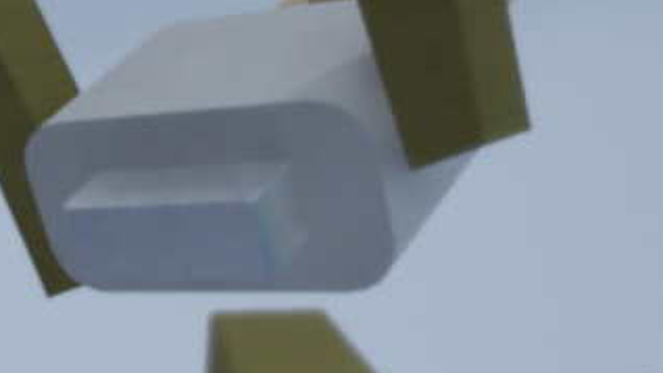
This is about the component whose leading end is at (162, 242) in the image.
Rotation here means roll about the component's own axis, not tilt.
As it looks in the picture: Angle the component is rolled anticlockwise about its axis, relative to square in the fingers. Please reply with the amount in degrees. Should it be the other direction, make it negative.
-16
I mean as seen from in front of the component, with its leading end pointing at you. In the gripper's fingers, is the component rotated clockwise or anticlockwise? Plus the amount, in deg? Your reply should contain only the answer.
clockwise, 16°
